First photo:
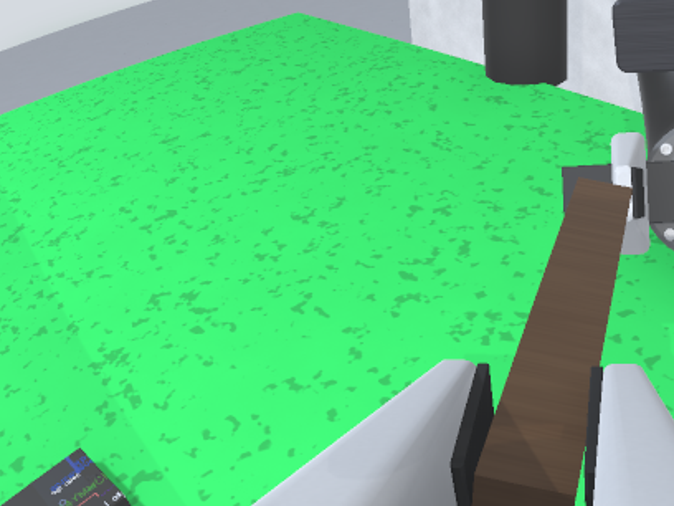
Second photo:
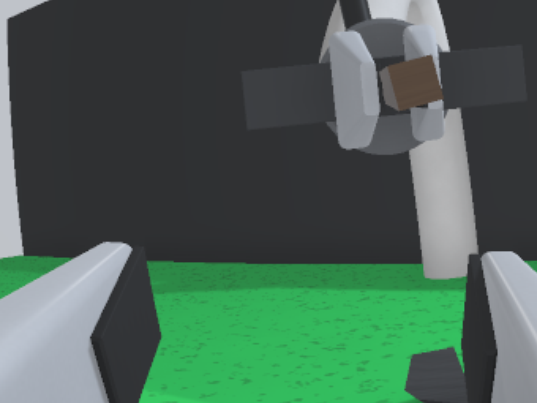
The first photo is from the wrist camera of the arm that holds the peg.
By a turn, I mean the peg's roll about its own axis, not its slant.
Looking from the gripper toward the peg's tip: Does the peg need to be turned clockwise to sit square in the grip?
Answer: No

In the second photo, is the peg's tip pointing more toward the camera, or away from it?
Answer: Toward
